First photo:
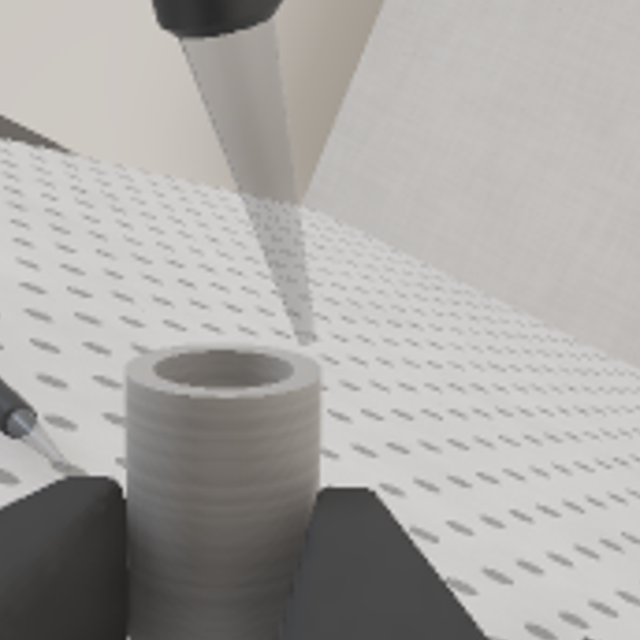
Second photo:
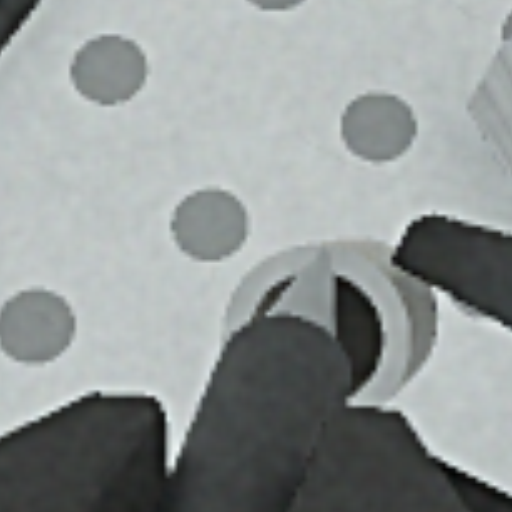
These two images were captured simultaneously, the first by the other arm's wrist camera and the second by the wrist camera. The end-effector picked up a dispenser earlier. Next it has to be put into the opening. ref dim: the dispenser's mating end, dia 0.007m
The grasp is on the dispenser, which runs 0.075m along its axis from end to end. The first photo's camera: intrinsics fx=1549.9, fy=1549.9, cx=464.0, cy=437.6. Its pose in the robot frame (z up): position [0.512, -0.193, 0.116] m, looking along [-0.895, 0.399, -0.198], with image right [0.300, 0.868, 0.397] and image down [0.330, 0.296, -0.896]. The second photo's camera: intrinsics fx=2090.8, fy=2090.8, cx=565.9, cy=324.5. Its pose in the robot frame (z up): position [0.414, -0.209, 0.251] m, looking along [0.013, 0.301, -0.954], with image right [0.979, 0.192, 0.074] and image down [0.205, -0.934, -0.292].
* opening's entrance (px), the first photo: [224, 368]
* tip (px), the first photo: [307, 341]
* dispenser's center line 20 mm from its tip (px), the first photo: [243, 93]
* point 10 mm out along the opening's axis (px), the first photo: [224, 240]
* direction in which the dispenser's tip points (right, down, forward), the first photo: [0.19, 0.87, 0.46]
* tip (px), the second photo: [323, 257]
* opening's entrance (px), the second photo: [315, 338]
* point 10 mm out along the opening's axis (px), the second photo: [297, 347]
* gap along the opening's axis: 1.8 mm
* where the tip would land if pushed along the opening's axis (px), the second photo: [326, 257]
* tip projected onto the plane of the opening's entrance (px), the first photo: [307, 364]
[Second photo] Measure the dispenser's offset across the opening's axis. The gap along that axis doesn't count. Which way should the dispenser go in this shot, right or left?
It should go left.
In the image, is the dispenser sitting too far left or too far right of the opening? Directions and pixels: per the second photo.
Right
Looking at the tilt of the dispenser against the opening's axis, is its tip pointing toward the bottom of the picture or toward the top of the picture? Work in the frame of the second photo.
up
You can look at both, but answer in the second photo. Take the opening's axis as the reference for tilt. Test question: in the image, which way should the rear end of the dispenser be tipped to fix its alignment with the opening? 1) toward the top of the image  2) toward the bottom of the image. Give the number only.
1
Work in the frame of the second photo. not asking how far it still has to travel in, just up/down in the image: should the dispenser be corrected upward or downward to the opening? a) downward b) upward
a
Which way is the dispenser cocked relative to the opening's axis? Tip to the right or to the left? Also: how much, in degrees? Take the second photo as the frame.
left, 1 degree
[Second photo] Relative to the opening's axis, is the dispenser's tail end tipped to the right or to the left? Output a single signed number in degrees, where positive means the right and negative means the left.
1
